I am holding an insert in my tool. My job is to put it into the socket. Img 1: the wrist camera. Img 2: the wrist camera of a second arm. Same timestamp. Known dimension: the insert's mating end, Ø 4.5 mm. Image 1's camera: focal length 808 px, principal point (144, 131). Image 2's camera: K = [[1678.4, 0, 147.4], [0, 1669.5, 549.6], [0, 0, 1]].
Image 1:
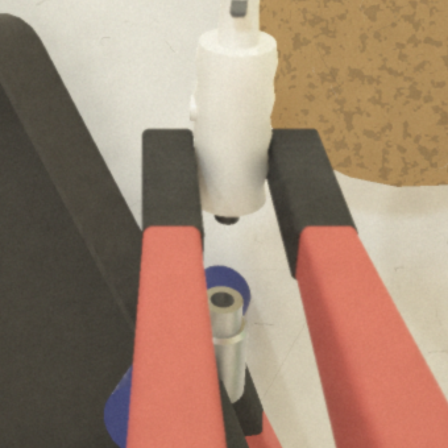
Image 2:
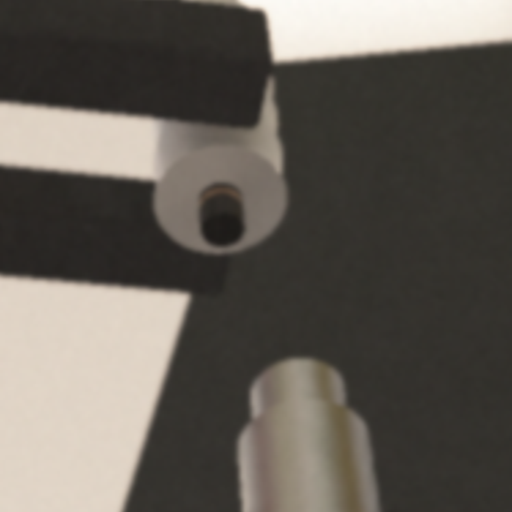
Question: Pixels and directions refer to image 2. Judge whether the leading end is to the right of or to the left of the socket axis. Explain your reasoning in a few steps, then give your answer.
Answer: Leading end at (222, 230), socket at (297, 393)
Gap along the axis ≈ 23.1 mm
Pushed straight in, it lands at (236, 393)
Its miss has a component of 61.2 px to the left
Scale that way ≈ 11.35 px/mm
Offset = 61.2 / 11.35 = 5.4 mm
Answer: left
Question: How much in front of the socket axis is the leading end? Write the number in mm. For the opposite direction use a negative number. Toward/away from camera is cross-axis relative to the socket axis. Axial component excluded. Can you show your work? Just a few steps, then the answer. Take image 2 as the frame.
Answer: Image 2: leading end at (222, 230), socket at (297, 393)
Image 1: leading end at (227, 218), socket at (222, 299)
Let g be the gap along the axis, d the offset away from image 2's camera, and s the offset to the right in image 2
s ≈ -5.4 mm
In image 2 it looks 16.6 mm out along the axis: 0.69 g - 0.72 d - 0.02 s = 16.6
In image 1 it looks 0.0 mm across the axis (right is positive): -0.99 d + 0.14 s = 0.0
Solving: g = 23.1 mm, d = -0.8 mm
Answer: +0.8
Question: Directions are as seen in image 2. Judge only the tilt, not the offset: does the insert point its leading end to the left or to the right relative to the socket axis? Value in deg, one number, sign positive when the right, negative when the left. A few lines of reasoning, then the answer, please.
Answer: Leading end at (222, 230)
10 mm back along its center line: (217, 169)
If it were straight, that would be at (217, 169)
The difference has a component of 0.0 px to the right
At about 9.89 px/mm, that's 0.0 / 9.89 = 0.0 mm
Its rear end leans asin(0.0 / 10) = 0° that way
Answer: 0
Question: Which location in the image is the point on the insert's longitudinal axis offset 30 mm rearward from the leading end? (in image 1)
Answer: (236, 62)
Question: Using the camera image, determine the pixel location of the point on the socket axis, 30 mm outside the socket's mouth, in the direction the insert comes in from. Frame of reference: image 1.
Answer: (230, 169)
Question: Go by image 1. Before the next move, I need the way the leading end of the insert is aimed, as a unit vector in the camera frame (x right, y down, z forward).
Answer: [0.00, 0.88, 0.48]
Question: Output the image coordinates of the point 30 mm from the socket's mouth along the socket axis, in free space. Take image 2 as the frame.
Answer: (273, 187)
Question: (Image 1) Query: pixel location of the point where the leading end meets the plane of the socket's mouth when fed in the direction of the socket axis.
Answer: (221, 318)
